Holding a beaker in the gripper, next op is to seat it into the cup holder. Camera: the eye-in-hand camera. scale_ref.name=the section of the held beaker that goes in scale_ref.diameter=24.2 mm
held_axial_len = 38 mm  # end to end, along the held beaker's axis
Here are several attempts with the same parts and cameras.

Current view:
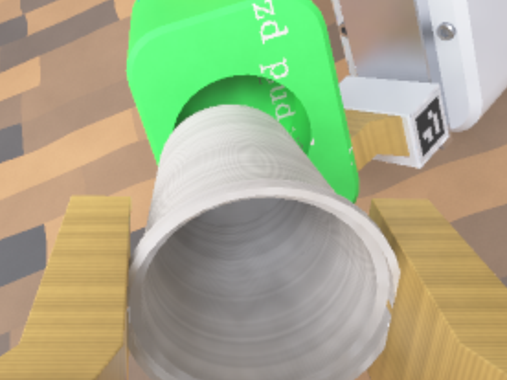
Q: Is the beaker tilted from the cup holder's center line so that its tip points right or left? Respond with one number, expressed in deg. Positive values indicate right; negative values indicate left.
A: 0
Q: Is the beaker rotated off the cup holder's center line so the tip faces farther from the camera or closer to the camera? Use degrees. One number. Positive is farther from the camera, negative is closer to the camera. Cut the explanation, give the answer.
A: 0
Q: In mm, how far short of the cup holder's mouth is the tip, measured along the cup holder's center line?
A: 9.4 mm

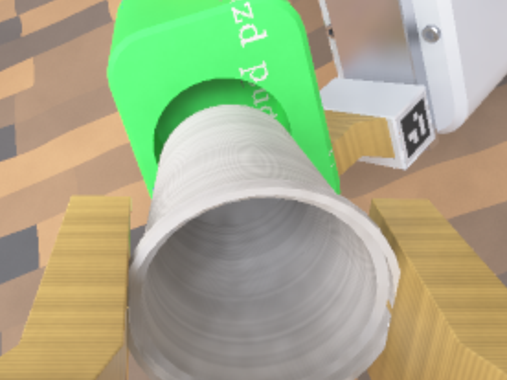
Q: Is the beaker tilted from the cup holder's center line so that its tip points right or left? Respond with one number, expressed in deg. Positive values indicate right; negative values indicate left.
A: 0
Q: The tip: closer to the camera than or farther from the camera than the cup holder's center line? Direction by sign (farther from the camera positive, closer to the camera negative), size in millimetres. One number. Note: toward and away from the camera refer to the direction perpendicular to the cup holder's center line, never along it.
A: 0.0
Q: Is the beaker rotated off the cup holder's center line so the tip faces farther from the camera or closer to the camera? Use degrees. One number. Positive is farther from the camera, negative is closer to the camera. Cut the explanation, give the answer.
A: 0
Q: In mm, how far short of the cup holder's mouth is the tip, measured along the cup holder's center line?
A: 10.2 mm

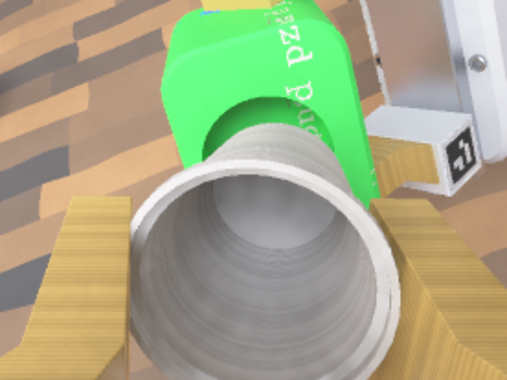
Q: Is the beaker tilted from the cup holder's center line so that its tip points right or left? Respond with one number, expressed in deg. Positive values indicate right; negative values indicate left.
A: 8
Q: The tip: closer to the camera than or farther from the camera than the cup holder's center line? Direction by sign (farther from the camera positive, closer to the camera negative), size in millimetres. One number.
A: -0.9
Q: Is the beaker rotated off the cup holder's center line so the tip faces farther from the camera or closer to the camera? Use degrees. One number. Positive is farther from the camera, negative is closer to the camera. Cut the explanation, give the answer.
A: 8
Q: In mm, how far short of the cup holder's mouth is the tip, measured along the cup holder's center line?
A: 15.3 mm

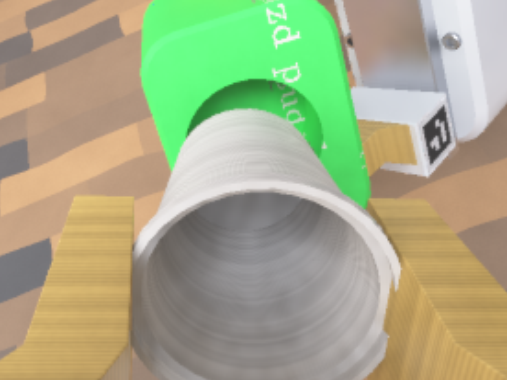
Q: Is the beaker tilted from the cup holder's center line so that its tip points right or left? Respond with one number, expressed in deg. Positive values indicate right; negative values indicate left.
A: 4
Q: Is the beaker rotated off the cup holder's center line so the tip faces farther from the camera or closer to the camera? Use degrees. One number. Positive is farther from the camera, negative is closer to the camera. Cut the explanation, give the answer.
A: 2
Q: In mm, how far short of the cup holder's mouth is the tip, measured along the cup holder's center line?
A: 10.3 mm

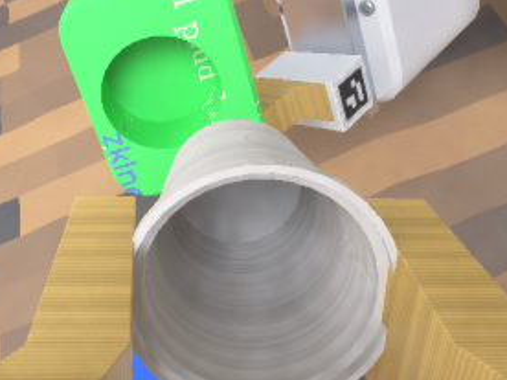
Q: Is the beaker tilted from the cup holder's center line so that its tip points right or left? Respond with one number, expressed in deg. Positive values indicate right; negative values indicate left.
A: 2
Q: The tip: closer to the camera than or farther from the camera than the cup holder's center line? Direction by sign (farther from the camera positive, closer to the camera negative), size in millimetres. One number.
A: 6.9
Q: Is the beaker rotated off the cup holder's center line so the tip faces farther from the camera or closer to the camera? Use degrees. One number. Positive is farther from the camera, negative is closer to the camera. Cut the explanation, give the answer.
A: 8
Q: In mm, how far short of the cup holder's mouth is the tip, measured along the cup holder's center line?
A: 31.3 mm

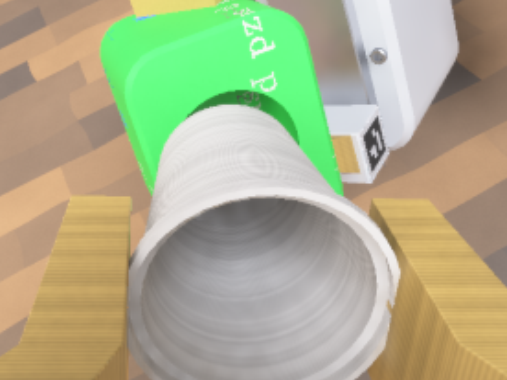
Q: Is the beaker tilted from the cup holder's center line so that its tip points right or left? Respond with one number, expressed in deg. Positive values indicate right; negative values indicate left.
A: 11
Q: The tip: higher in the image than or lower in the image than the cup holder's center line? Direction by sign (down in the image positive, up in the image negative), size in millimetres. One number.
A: -2.3
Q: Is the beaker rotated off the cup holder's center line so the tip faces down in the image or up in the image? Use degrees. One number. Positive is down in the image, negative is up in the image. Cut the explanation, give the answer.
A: -6
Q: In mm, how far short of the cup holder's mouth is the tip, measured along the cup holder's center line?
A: 11.8 mm
